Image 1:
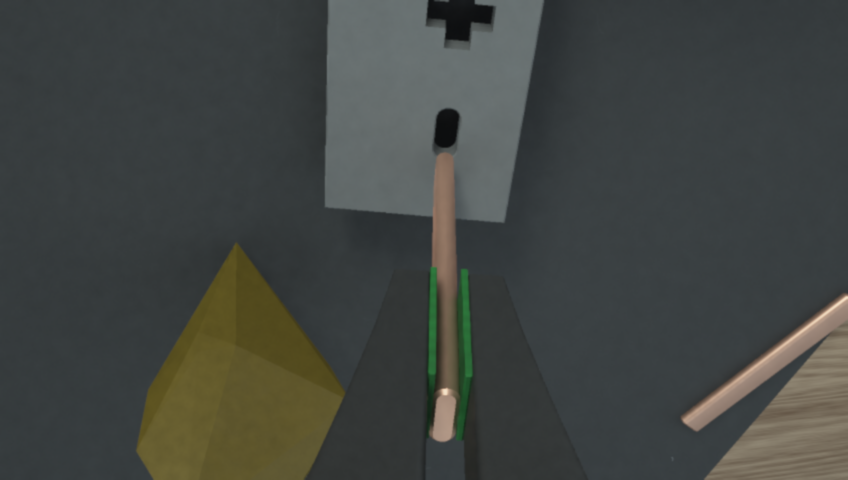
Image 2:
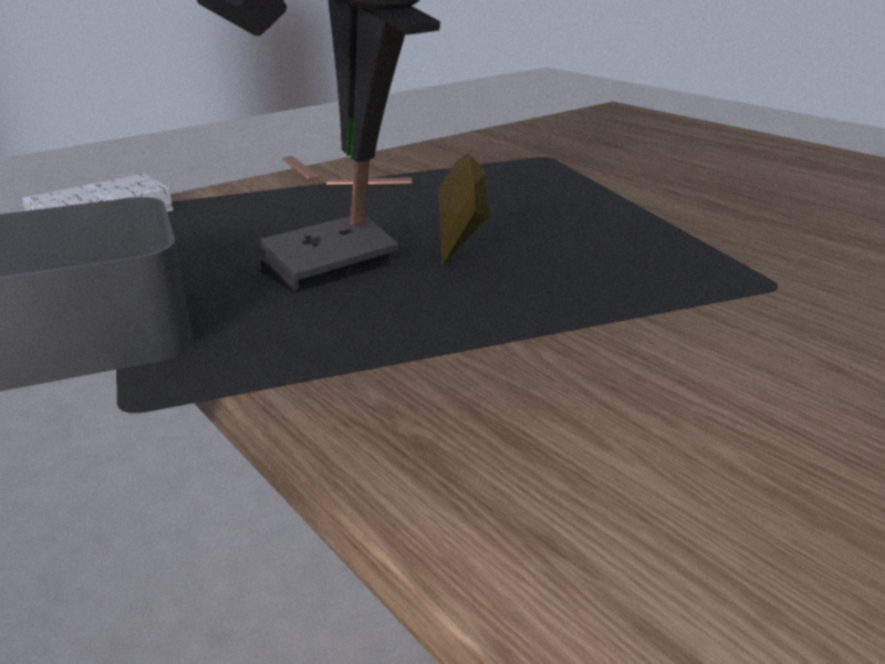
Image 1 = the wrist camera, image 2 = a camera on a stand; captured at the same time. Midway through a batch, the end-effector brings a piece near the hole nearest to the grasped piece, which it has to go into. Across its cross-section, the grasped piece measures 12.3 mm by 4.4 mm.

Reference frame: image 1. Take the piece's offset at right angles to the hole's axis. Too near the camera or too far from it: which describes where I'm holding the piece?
Too far from it.
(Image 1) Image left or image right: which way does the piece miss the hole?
Image left
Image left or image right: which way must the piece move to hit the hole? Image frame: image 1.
Image right
